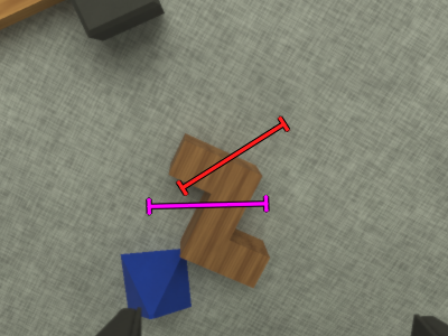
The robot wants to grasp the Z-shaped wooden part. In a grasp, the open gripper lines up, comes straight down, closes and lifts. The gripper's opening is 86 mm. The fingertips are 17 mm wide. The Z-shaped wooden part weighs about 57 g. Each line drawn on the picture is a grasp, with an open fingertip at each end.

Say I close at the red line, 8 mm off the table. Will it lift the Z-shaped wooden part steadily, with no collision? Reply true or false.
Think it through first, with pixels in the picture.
Open fingertips: [182, 188] and [283, 123]
Way in: clear.
The fingers overlap it by 18 mm from their tips.
Width at the pads: 32 mm
Once gripped, the pads press on it about 15° from head-on.
Weight: about 57 g
Center of mass: [218, 209], 30 mm horizontally from the middle of where it's gripped
The pads can hold that.
Answer: true
